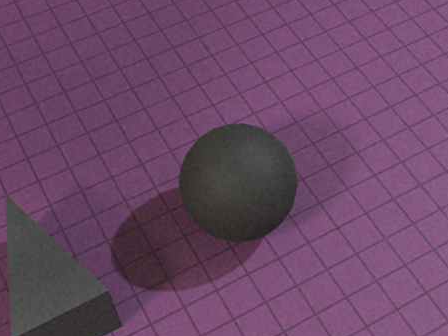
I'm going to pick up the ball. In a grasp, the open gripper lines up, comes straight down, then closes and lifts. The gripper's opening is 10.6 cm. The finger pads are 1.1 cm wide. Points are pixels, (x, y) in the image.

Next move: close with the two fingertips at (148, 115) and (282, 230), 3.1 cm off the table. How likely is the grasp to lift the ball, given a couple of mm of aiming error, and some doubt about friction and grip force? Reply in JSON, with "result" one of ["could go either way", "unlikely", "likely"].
{"result": "likely"}
